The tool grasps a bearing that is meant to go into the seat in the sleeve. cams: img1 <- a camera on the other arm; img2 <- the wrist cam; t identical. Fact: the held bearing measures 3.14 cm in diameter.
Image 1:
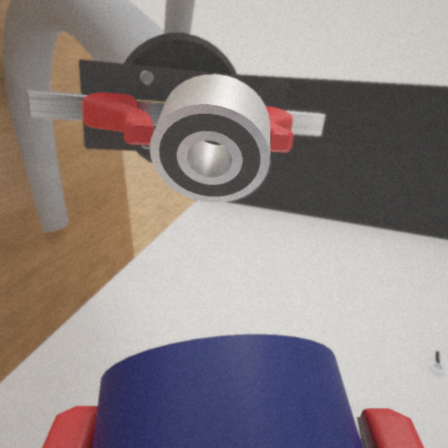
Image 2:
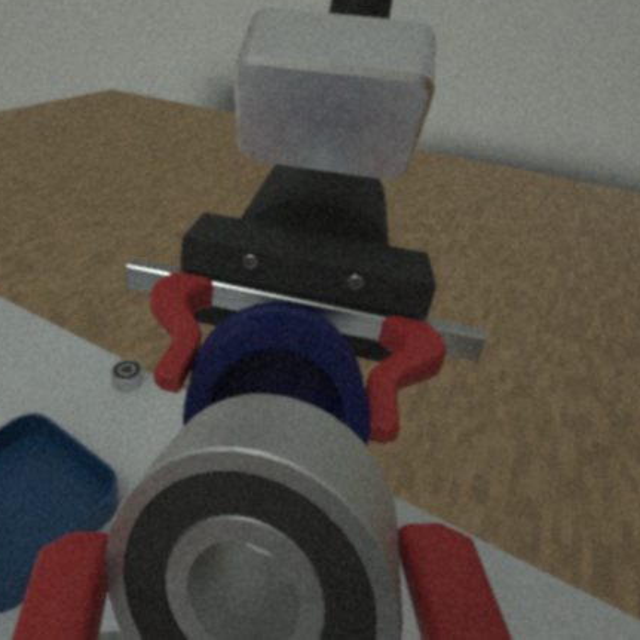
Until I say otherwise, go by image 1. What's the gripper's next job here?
Swing the bearing's tail end 11° left and 3° towards the camera, pivoting on its leading end. Shift the bearing 2.5 mm left and 9.2 mm away from the camera. Then slide it straight in.
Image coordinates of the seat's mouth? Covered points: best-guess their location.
(220, 378)
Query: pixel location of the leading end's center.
(209, 159)
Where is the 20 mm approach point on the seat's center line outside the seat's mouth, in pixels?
(212, 285)
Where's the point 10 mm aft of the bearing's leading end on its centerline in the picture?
(213, 137)
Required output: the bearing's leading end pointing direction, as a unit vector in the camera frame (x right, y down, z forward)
[-0.10, 0.75, -0.65]
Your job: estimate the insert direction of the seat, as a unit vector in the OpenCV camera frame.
[0.10, 0.78, -0.62]
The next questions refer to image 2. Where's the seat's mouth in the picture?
(275, 419)
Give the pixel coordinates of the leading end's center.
(271, 512)
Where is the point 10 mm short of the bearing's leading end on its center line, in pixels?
(253, 564)
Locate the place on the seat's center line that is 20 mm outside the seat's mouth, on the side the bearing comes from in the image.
(275, 462)
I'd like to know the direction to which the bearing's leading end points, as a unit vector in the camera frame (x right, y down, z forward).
[0.26, -0.08, 0.96]
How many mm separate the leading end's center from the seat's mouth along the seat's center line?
52.1 mm
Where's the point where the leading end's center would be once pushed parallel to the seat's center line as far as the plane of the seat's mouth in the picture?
(272, 379)
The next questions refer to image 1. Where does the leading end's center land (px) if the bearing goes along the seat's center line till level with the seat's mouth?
(232, 361)
